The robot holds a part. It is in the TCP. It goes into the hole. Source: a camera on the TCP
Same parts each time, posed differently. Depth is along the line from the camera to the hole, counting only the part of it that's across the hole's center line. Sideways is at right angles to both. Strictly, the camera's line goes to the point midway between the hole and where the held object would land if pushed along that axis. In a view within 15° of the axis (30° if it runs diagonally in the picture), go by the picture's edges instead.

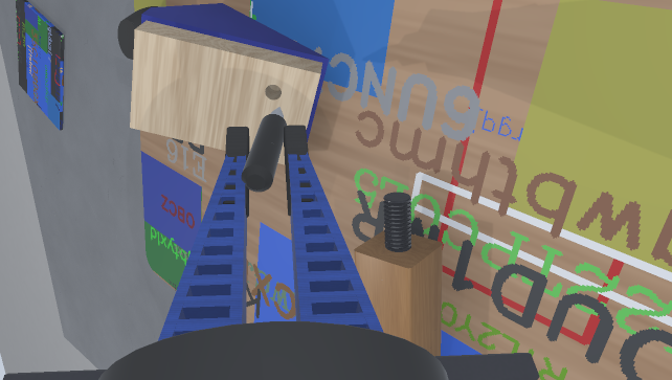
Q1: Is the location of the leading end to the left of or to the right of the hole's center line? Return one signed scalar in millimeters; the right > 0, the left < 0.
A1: 4
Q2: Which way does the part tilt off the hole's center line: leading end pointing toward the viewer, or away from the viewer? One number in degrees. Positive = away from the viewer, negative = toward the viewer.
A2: 0
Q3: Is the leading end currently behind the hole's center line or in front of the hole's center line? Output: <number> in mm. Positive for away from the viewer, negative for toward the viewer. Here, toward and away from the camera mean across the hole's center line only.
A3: 1
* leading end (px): (279, 107)
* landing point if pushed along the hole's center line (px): (282, 96)
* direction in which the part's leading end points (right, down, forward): [0.12, -0.50, 0.86]

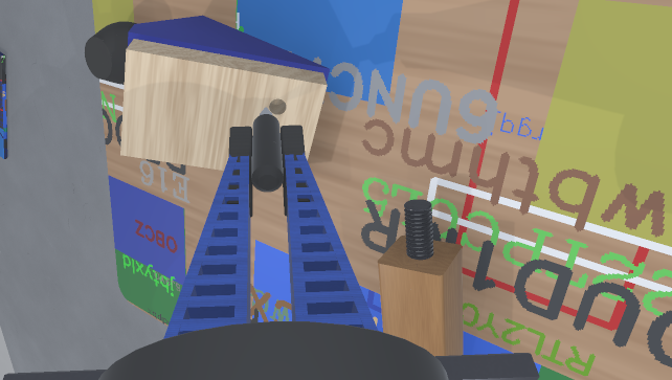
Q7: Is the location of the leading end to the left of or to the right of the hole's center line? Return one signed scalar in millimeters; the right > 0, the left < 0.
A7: -5
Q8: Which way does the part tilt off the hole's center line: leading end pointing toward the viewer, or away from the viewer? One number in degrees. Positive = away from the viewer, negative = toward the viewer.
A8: 0
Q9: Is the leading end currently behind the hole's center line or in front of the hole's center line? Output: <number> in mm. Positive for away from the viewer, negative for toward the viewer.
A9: 0
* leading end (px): (265, 107)
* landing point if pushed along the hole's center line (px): (265, 107)
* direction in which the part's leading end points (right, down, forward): [-0.04, -0.50, 0.87]

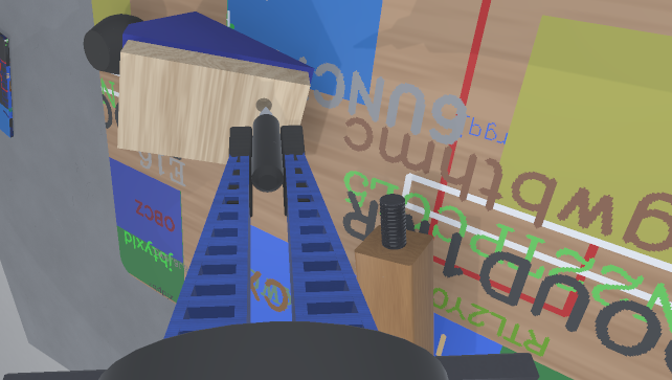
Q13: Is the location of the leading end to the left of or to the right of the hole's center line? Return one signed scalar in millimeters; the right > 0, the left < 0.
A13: 1
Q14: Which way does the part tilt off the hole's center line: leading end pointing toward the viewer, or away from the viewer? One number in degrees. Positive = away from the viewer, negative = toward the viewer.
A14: 4
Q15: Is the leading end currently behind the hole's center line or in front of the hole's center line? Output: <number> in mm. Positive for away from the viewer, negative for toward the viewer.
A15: -5
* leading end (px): (265, 107)
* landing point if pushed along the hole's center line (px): (265, 94)
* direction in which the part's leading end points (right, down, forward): [-0.04, -0.50, 0.87]

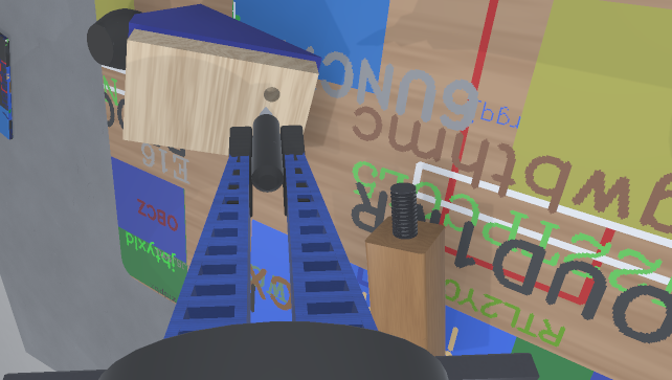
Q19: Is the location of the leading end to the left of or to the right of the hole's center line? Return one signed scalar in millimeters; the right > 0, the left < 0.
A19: -3
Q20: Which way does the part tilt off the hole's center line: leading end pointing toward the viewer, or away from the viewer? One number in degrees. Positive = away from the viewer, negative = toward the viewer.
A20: 3
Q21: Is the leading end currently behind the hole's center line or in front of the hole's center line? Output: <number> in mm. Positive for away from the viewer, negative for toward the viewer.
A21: 0
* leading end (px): (265, 107)
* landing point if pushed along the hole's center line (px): (265, 94)
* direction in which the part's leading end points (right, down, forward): [-0.04, -0.50, 0.87]

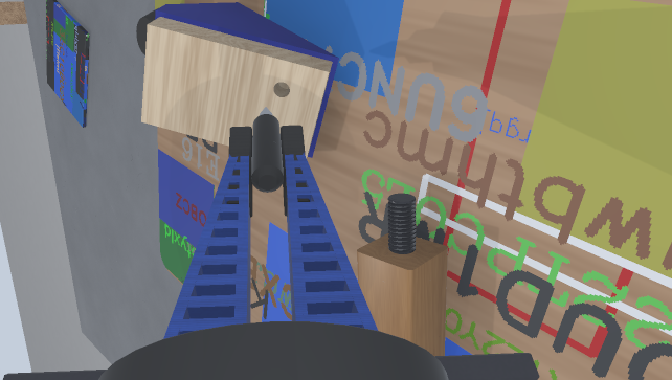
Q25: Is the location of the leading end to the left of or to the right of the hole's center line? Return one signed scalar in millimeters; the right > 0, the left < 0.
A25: -2
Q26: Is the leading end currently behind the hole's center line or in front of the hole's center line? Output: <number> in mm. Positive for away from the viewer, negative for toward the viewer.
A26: 4
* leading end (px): (265, 107)
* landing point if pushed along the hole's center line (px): (272, 95)
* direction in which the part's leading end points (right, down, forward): [-0.04, -0.50, 0.87]

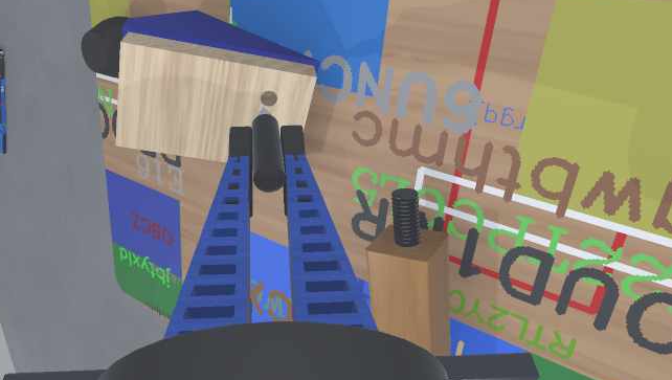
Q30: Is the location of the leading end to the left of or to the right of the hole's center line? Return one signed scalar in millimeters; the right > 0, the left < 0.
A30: -2
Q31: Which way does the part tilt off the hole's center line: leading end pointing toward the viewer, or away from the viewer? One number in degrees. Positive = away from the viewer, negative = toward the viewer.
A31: 0
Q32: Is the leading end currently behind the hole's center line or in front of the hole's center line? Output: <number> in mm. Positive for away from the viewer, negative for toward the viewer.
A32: 1
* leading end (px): (263, 107)
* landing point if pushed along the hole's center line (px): (263, 100)
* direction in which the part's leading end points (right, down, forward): [-0.07, -0.50, 0.86]
